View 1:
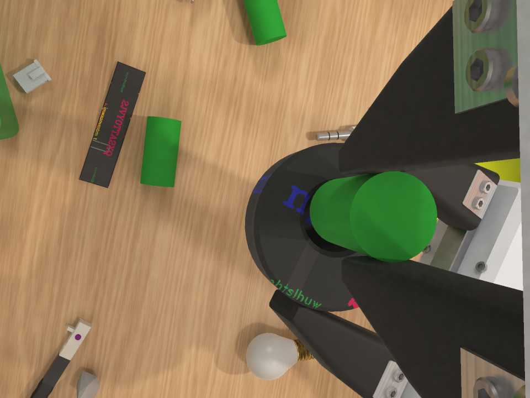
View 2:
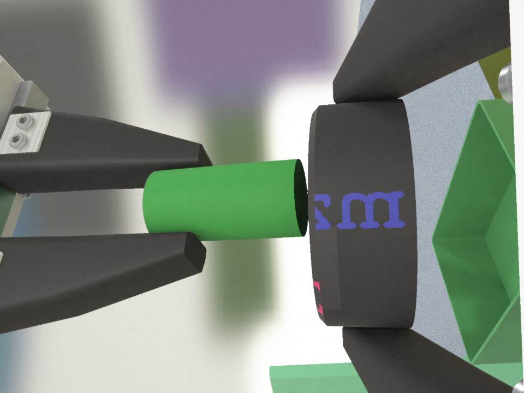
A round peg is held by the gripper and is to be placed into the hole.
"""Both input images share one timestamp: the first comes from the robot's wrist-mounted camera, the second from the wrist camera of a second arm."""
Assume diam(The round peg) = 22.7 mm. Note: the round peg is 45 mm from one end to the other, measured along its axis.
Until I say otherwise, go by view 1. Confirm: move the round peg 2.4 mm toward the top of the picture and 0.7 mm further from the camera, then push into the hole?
No. That move goes the wrong way. Tilt the round peg's back end 3.4° further from the camera, pivoting on its leading end. Move the round peg 2.4 mm toward the bottom of the picture and 0.7 mm further from the camera. Then slide it straight in.
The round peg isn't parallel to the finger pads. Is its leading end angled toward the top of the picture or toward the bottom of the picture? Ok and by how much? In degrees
0.0°
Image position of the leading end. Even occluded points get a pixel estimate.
(342,211)
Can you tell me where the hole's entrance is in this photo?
(338,218)
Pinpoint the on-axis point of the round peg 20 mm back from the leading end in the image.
(361,213)
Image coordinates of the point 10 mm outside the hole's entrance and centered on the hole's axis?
(348,219)
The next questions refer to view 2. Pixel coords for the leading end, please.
(301,197)
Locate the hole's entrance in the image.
(319,204)
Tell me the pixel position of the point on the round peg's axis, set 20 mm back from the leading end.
(236,201)
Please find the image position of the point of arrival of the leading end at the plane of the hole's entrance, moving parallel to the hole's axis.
(319,197)
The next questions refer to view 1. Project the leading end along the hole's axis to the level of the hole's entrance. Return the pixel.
(337,211)
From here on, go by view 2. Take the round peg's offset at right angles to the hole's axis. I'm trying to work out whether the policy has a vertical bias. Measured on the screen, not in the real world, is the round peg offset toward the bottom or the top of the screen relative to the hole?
Top
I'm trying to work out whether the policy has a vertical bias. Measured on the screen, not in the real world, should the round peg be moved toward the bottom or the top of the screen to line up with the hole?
Bottom
